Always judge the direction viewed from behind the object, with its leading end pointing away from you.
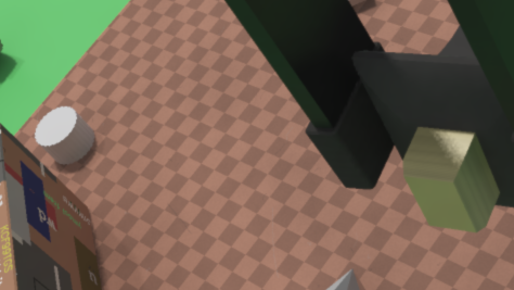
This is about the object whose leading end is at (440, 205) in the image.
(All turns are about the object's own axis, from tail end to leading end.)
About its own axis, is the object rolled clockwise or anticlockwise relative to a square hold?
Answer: anticlockwise
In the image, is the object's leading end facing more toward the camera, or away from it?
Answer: toward
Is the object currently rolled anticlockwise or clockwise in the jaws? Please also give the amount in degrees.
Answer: anticlockwise, 6°
